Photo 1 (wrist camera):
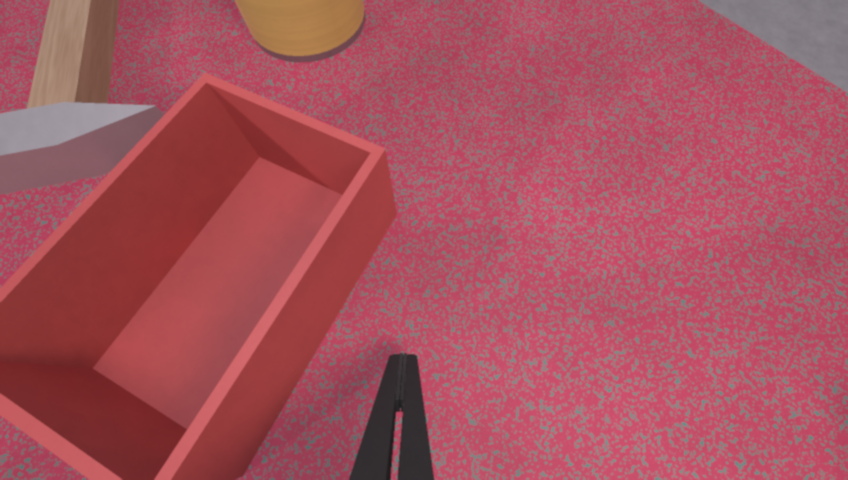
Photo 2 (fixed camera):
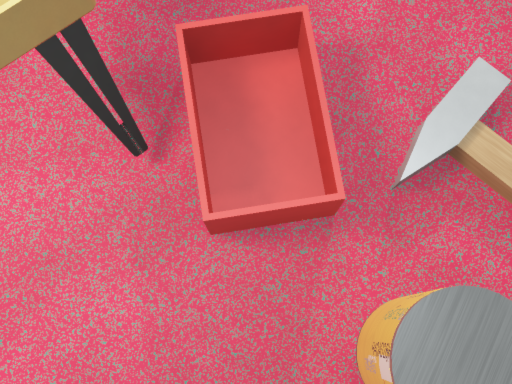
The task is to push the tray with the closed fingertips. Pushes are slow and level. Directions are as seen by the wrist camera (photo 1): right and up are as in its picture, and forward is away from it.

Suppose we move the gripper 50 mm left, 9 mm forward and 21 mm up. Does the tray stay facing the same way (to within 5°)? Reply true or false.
true
